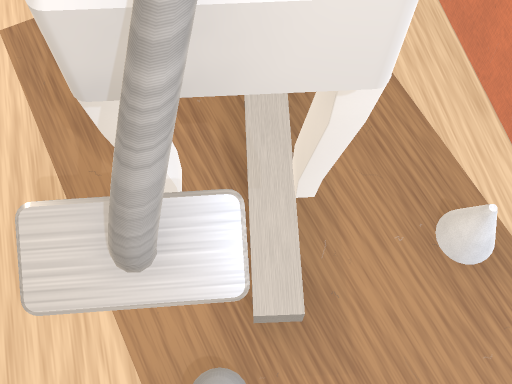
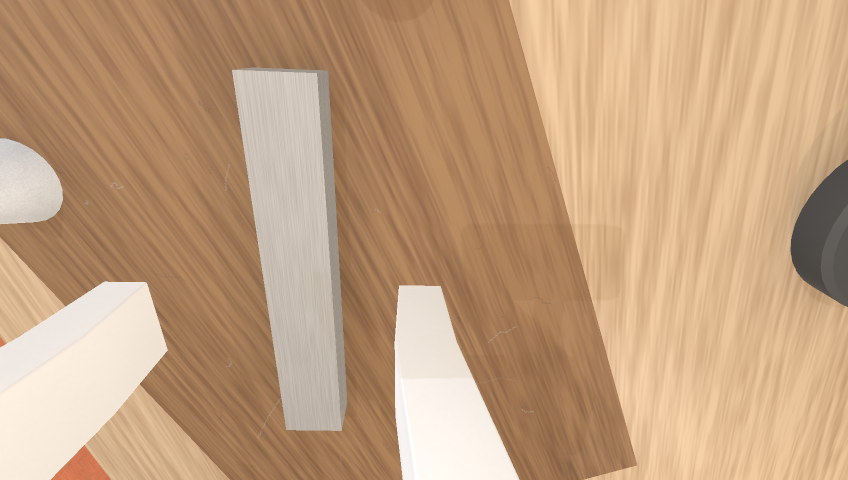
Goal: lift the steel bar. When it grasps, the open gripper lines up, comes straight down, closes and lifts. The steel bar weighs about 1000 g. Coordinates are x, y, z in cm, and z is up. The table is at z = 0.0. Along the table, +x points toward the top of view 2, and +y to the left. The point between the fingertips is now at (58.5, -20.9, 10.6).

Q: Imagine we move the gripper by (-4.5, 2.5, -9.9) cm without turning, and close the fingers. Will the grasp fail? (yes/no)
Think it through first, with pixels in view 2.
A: Open fingertips: (245, 275) and (360, 276)
Their height above the table: 0.7 cm
Way in: clear.
The fingers overlap it by 1.4 cm from their tips.
Width at the pads: 3.1 cm
Once gripped, the pads press on it head-on.
Weight: about 1000 g
Center of mass: (304, 277), 0.2 cm horizontally from the middle of where it's gripped
The pads can hold that.
Answer: no
